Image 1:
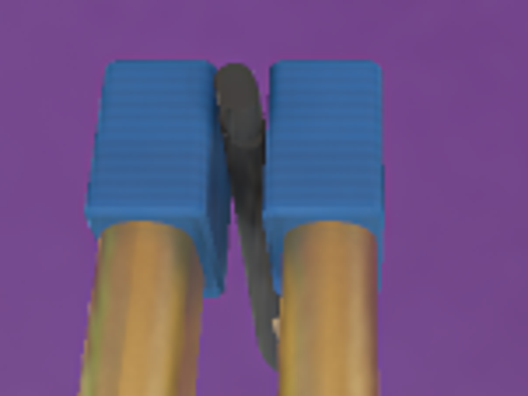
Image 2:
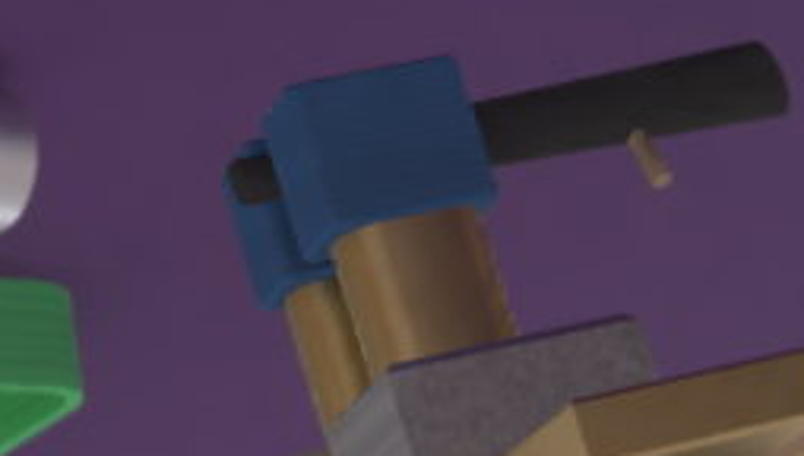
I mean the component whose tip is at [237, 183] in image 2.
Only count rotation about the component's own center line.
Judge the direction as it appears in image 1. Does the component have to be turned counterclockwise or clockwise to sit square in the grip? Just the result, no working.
clockwise

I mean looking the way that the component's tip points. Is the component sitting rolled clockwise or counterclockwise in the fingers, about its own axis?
clockwise

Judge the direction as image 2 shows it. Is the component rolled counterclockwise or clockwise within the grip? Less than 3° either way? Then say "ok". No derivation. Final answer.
counterclockwise

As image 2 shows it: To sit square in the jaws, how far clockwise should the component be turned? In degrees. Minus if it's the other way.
20
